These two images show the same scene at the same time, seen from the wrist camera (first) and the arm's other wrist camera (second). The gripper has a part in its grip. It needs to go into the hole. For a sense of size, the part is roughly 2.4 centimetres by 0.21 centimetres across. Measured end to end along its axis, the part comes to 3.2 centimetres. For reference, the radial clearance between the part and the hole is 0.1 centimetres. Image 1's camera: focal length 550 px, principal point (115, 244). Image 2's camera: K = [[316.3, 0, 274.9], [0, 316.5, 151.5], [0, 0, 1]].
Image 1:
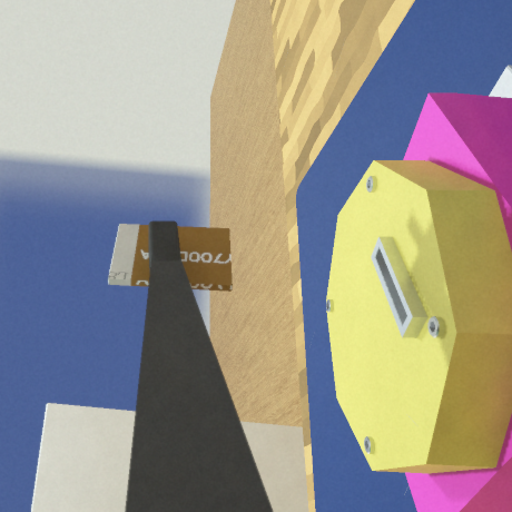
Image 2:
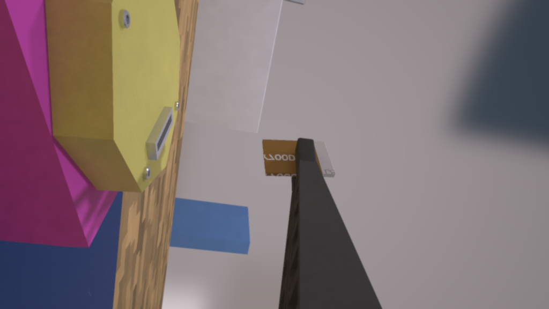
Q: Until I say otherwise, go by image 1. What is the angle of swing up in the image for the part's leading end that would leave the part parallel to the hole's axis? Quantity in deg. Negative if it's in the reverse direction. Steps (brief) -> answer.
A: Leading end at (230, 258)
30 mm back along its center line: (121, 252)
If it were straight, that would be at (120, 255)
The difference has a component of 3.2 px up in the image
At about 3.61 px/mm, that's 3.2 / 3.61 = 0.9 mm
Its back end leans asin(0.9 / 30) = 2° that way, so its leading end points down in the image
Answer: 2

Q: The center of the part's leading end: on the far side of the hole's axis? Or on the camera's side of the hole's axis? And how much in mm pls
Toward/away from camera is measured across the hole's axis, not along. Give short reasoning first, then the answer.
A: Image 1: leading end at (230, 258), hole at (389, 284)
Image 2: leading end at (263, 156), hole at (165, 131)
Let g be the gap along the axis, d the offset away from image 1's camera, and s the offset downward in image 1
s ≈ -6.2 mm
In image 1 it looks 38.7 mm out along the axis: 0.93 g + 0.38 d + 0.01 s = 38.7
In image 2 it looks 7.9 mm across the axis (down is positive): -0.98 d - 0.2 s = 7.9
Solving: g = 44.5 mm, d = -6.8 mm
Answer: camera's side, 6.8 mm

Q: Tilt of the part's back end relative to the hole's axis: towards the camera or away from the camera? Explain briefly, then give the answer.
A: If it were straight, the part would be seen about 83° from end-on
It's seen about 85° from end-on
Its back end leans 85 - 83 = 2° away from the camera, so its leading end points towards the camera
Answer: away

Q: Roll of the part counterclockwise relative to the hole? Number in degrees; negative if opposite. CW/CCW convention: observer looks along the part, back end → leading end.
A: 4
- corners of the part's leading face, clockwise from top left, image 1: (229, 228), (232, 285), (231, 291), (228, 234)
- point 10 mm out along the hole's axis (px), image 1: (352, 283)
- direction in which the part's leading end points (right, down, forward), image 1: [0.99, 0.05, -0.13]
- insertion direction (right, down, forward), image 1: [1.00, 0.02, -0.08]
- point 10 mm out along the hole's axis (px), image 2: (188, 133)
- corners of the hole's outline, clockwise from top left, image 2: (171, 113), (172, 120), (158, 152), (157, 144)
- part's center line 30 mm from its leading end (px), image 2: (325, 158)
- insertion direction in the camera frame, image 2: [-0.99, -0.07, -0.11]
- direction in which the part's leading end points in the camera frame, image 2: [-0.99, -0.03, -0.14]
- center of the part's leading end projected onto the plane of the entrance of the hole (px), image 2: (166, 149)
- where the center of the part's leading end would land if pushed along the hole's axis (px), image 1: (400, 261)
